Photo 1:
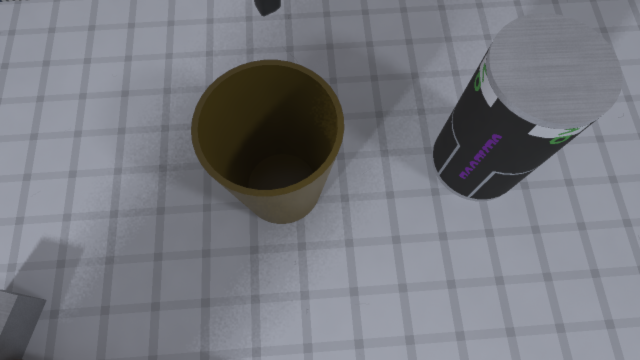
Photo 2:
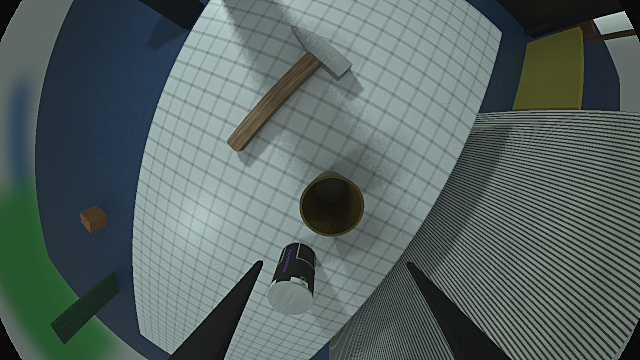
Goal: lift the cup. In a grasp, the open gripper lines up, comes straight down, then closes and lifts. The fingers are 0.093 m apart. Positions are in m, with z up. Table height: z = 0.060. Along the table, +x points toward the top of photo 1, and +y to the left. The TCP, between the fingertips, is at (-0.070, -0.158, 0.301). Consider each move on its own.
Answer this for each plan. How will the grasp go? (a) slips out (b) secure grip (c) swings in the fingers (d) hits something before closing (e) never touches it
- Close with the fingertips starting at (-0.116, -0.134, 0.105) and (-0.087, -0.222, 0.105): a
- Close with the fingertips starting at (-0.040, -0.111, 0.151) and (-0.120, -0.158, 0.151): a
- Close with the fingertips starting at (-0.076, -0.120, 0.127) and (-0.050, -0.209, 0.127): b
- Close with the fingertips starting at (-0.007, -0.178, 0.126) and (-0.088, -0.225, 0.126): a
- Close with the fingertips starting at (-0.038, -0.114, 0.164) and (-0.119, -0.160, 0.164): e
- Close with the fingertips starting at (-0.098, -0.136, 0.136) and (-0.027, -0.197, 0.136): b
